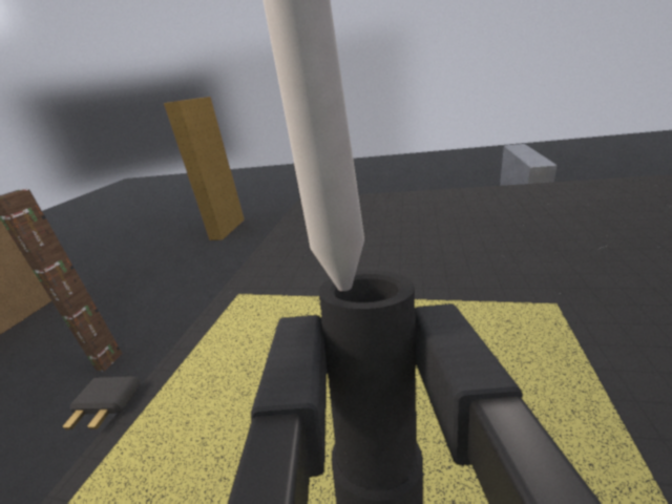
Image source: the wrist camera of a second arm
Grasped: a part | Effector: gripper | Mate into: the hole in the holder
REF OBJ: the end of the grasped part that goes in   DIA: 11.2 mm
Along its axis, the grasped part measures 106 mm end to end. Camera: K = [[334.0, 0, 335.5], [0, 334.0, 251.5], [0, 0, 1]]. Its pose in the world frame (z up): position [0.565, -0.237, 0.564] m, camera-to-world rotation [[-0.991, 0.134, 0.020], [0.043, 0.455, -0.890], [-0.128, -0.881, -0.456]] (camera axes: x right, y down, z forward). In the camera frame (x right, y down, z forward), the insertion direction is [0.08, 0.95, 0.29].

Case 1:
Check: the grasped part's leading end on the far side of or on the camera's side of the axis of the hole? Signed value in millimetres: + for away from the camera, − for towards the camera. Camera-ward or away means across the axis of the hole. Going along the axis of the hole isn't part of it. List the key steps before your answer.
Leading end at [344, 288], hole at [365, 286]
Gap along the axis ≈ 2.3 mm
Pushed straight in, it lands at [345, 297]
Its miss has a component of 9.5 px towards the camera
Scale that way ≈ 1.84 px/mm
Offset = 9.5 / 1.84 = 5.2 mm
Answer: -5.2
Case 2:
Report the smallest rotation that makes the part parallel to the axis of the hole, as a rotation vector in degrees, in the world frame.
[0, -4, -1]
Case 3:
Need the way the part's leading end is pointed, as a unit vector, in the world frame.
[-0.03, 0.18, -0.98]
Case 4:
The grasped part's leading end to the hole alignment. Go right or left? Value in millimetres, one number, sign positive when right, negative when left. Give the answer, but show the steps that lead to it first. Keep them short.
Leading end at [344, 288], hole at [365, 286]
Gap along the axis ≈ 2.3 mm
Pushed straight in, it lands at [345, 297]
Its miss has a component of 20.8 px left
Scale that way ≈ 4.51 px/mm
Offset = 20.8 / 4.51 = 4.6 mm
Answer: 4.6
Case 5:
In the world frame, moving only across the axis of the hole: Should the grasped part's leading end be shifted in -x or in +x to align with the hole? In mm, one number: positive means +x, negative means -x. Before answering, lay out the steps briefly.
Move right ≈ 4.6 mm, along [-1.00, 0.06, -0.04]
Move away from the camera ≈ 5.1 mm, along [-0.05, -0.98, -0.18]
x: 4.6 × -1.0 + 5.1 × -0.05 = -4.9 mm
Answer: -4.9
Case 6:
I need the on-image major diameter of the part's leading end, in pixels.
13 px
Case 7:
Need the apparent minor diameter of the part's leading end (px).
5 px
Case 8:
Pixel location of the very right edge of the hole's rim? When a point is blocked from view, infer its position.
[398, 284]
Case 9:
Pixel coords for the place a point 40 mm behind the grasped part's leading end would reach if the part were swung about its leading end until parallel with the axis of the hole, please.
[328, 81]
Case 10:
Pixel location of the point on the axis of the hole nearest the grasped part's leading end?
[365, 277]
